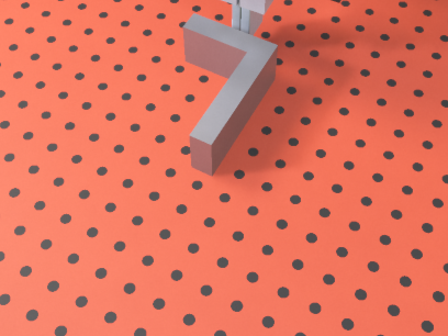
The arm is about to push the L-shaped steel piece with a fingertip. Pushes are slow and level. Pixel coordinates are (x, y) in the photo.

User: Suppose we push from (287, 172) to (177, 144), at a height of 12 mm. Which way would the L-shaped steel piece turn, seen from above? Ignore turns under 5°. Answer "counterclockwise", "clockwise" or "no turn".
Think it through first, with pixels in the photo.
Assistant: In the photo, it goes mostly left.
The center of mass is at (229, 85).
The push's line passes below the center of mass.
Pushing left, below the center of mass, turns it clockwise.
Answer: clockwise
